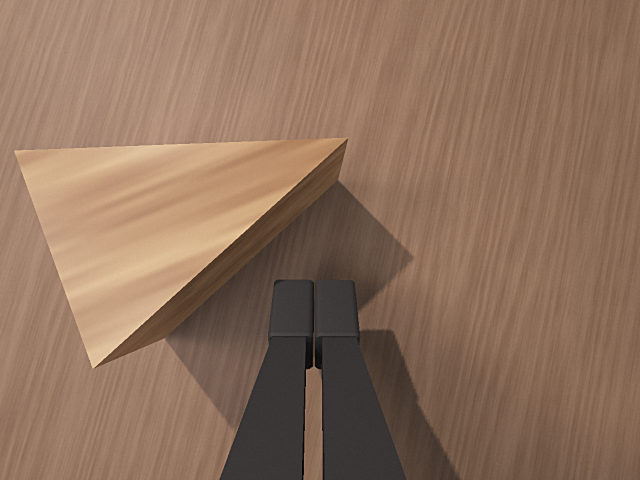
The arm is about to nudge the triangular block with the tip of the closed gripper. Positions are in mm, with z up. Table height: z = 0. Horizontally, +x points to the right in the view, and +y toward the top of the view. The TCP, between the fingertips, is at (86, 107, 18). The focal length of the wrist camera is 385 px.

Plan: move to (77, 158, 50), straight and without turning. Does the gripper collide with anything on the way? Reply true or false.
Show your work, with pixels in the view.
Path of the gripper's tip: (314, 297) to (268, 32)
Height above the table: 18 mm to 50 mm
After 16 mm, a finger hits the triangular block at (261, 222).
Answer: true

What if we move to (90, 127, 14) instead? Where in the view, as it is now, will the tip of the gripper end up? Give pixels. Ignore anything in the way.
(329, 222)

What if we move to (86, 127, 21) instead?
(314, 218)

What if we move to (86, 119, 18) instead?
(314, 252)

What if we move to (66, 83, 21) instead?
(230, 399)
